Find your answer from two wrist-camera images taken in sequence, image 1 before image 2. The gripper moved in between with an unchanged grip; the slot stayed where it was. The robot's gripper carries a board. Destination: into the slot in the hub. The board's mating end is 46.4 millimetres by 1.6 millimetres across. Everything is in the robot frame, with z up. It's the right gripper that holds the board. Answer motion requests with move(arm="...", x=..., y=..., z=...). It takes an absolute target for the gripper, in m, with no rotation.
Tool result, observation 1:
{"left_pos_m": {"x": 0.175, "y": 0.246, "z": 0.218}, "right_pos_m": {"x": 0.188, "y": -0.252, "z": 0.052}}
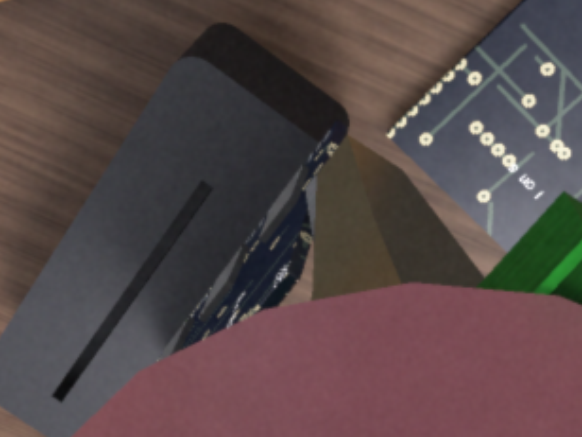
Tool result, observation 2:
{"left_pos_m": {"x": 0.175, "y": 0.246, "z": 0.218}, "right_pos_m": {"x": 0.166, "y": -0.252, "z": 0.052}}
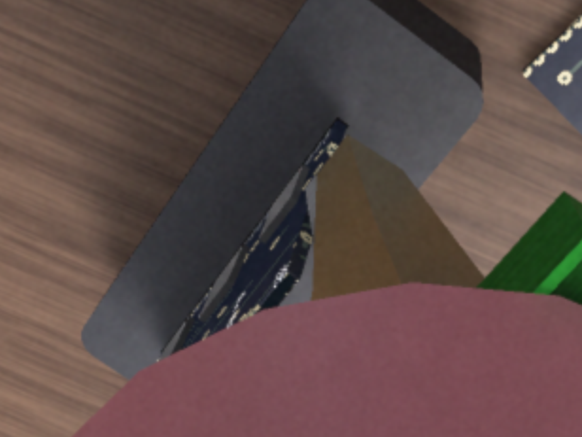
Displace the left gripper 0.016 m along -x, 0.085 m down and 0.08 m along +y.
move(arm="left", x=0.159, y=0.326, z=0.133)
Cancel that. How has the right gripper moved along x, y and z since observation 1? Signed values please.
{"x": -0.022, "y": 0.000, "z": 0.000}
